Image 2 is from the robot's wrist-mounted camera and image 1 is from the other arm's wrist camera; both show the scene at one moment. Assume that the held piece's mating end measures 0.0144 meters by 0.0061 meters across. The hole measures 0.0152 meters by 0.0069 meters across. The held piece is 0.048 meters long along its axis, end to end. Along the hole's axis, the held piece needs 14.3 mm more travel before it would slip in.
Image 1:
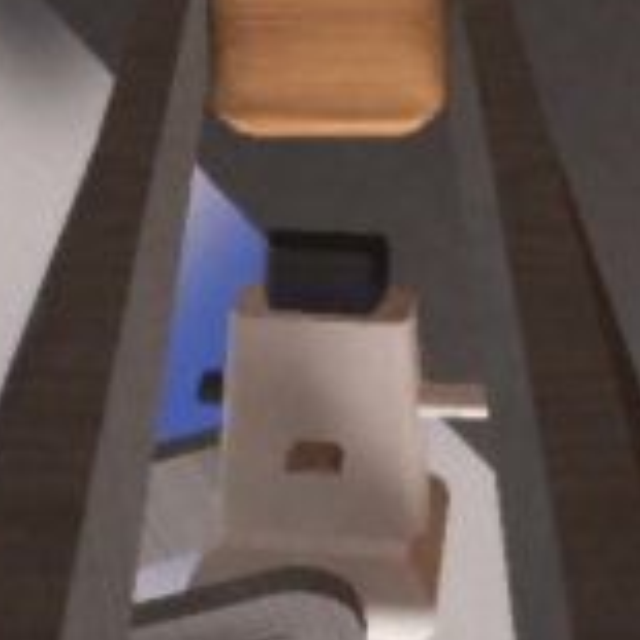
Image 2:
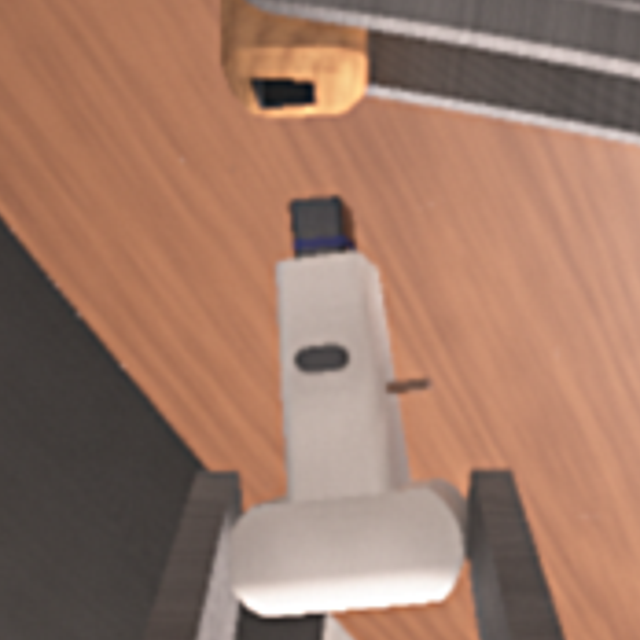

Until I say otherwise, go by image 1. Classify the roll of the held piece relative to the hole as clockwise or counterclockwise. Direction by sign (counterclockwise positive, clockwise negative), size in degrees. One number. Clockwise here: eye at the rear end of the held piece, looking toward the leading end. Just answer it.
8

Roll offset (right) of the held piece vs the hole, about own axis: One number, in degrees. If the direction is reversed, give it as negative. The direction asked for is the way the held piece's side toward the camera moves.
-8

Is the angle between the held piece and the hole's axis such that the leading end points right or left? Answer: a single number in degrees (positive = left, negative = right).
0

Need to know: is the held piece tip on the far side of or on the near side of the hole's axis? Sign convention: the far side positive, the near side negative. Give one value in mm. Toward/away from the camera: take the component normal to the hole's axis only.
-4.6

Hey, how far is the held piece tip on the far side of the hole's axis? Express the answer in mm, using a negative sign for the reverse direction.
-4.6

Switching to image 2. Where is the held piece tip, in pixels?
[322, 205]

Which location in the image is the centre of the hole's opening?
[285, 93]

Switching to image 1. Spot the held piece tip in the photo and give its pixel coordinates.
[322, 240]

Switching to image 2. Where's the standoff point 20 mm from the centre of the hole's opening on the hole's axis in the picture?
[285, 252]

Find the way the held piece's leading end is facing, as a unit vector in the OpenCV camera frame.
[-0.11, -0.99, -0.01]

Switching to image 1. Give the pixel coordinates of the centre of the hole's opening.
[320, 106]

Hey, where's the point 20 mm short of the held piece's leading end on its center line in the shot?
[323, 398]

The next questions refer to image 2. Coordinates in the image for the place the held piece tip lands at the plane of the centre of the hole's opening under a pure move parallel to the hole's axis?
[322, 93]

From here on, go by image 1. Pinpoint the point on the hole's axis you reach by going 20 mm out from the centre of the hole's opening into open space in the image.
[321, 266]

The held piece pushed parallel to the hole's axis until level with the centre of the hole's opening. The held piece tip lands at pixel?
[322, 122]

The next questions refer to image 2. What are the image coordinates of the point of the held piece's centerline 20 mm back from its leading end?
[339, 367]

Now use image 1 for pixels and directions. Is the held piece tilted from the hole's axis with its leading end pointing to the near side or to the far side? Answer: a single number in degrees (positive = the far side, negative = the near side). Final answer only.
6

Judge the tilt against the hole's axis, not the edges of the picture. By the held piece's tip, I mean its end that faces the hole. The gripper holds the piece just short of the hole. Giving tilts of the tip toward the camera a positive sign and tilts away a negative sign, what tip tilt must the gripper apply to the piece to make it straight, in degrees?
+6°

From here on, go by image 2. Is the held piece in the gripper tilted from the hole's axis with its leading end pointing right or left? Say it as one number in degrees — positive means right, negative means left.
-6

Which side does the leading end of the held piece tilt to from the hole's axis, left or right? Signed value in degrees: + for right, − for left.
-6
